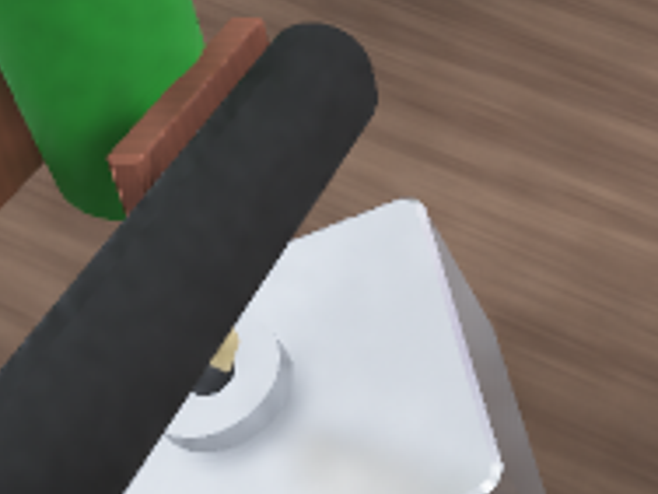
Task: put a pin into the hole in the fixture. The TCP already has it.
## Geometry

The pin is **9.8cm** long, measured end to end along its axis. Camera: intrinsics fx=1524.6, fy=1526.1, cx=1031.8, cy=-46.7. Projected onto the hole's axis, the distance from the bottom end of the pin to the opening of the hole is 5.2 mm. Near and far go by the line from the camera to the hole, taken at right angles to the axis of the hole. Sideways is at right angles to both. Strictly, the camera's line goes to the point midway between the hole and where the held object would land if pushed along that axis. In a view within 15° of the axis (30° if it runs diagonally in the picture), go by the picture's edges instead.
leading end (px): (227, 369)
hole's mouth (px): (211, 374)
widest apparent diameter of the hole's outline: 52 px
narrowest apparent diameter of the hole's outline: 36 px
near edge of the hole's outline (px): (223, 388)
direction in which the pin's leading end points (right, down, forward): [-0.23, 0.62, 0.75]
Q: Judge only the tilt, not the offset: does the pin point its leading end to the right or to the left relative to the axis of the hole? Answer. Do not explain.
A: left
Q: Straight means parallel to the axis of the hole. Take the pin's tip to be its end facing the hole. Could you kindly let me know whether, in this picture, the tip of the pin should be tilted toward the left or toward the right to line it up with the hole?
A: The tip should be tilted toward the right.
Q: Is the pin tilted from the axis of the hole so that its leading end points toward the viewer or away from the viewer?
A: away
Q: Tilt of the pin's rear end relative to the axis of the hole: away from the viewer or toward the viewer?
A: toward
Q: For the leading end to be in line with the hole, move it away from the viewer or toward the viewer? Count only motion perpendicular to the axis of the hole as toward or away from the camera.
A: away
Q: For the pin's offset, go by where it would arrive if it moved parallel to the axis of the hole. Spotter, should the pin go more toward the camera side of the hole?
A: No
